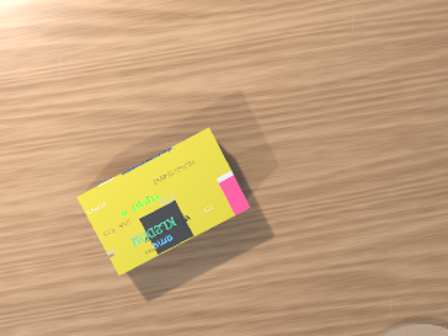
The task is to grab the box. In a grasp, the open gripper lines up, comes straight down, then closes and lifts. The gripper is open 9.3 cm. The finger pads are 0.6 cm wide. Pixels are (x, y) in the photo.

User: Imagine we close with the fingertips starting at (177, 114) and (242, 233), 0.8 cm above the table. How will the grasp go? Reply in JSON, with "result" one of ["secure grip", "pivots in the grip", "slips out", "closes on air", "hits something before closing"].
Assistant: {"result": "secure grip"}
